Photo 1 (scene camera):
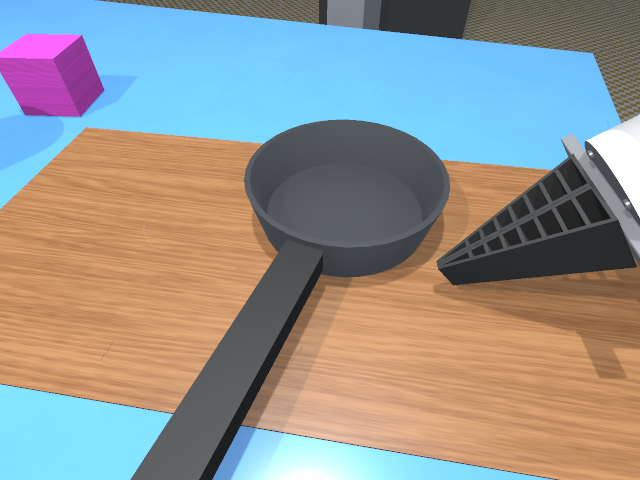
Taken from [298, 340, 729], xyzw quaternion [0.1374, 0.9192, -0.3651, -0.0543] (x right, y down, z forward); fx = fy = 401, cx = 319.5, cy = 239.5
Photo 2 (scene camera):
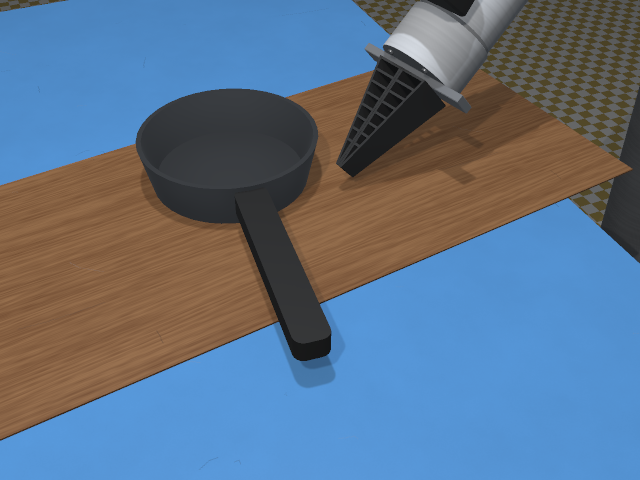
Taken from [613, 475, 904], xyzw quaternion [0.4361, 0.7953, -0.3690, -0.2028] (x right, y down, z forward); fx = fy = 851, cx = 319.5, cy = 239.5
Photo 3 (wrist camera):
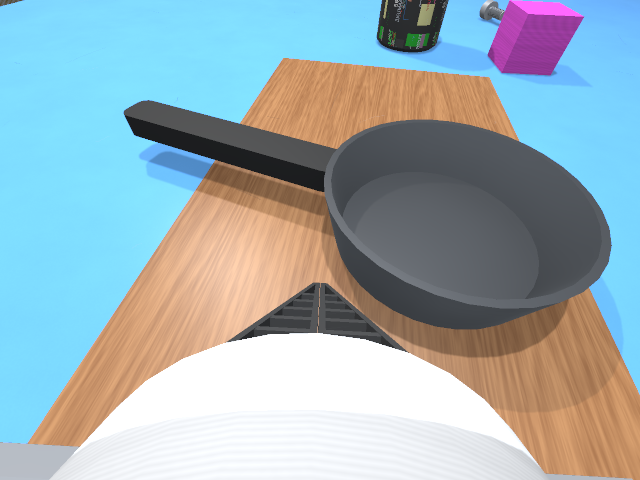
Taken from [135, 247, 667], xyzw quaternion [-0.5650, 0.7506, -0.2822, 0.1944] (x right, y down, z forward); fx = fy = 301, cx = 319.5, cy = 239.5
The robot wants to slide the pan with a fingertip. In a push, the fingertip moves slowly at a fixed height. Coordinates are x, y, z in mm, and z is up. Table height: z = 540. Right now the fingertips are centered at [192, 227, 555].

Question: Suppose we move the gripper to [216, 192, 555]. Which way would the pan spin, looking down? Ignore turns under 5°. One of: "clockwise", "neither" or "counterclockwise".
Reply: neither

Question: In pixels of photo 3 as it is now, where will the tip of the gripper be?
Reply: [373, 242]

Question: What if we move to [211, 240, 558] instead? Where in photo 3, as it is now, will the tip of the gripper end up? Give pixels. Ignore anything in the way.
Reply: [278, 269]

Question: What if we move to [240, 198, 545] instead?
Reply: [343, 223]
